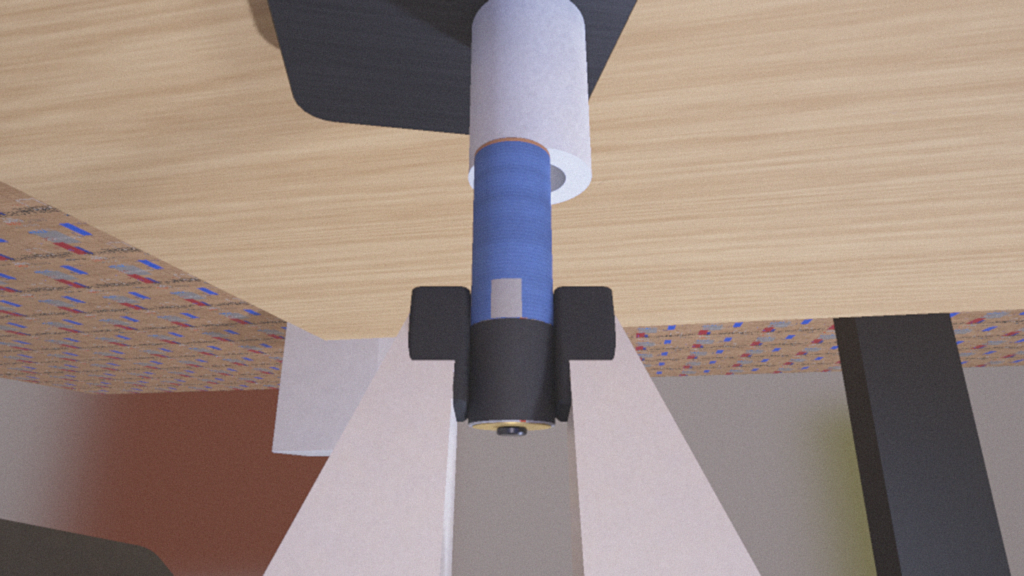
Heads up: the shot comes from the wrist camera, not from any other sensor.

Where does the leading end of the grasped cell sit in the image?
[512, 156]
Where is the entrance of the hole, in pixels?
[529, 179]
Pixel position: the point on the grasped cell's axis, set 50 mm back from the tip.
[511, 427]
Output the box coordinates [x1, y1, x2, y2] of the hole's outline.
[493, 161, 565, 196]
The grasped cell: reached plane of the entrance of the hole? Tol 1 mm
Yes
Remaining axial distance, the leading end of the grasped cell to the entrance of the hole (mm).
0.2 mm
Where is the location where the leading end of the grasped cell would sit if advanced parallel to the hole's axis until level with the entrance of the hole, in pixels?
[512, 155]
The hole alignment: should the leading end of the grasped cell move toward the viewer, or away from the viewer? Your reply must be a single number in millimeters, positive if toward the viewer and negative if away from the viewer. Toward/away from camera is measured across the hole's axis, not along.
-9.5
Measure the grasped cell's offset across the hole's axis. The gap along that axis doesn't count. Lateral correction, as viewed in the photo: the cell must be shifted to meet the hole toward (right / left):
Right
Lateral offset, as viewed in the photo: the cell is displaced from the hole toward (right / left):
Left
